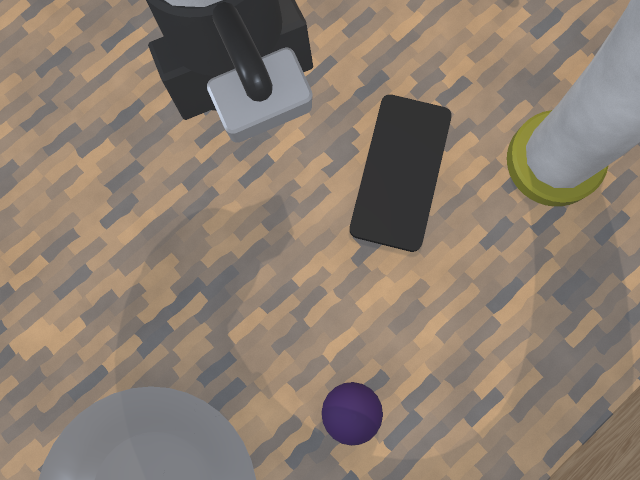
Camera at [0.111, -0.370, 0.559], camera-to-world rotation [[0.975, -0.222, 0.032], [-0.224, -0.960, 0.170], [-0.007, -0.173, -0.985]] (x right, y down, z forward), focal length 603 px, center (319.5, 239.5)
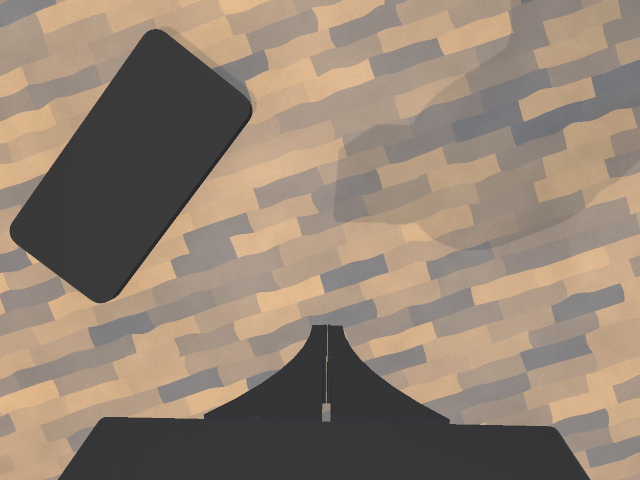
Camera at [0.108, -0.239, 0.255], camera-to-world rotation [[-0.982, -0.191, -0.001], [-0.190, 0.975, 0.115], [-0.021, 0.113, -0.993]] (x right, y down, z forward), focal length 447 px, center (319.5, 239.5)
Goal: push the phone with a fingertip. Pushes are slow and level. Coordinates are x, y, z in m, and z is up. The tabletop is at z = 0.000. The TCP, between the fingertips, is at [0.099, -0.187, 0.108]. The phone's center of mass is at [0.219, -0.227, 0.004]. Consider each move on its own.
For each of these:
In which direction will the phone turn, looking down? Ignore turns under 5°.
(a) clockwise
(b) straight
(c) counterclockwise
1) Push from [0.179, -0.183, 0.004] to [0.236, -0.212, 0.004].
a
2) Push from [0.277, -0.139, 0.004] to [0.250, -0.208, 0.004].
a
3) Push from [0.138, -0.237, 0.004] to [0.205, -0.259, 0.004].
c
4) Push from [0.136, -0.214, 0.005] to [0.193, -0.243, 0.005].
c
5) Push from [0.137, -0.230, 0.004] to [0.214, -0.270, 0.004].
c
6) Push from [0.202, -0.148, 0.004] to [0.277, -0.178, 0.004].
a
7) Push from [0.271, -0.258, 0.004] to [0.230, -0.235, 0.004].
b
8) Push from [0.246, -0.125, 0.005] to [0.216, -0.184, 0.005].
c
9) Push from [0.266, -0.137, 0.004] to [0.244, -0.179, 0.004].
b
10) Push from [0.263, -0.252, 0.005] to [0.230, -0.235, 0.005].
b
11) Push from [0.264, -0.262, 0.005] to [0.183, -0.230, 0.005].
a
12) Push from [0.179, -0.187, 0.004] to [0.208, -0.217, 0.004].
b
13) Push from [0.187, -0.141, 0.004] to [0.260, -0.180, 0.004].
a
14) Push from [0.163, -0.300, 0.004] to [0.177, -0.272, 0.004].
b
